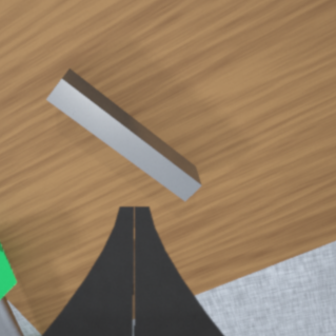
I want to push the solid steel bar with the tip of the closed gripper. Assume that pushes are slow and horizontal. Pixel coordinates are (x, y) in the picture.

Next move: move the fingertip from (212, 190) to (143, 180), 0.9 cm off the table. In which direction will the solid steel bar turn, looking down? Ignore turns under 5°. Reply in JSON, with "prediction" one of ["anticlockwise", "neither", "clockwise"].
{"prediction": "clockwise"}

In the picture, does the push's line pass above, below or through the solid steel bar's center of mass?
Below it

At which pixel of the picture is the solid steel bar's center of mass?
(128, 136)
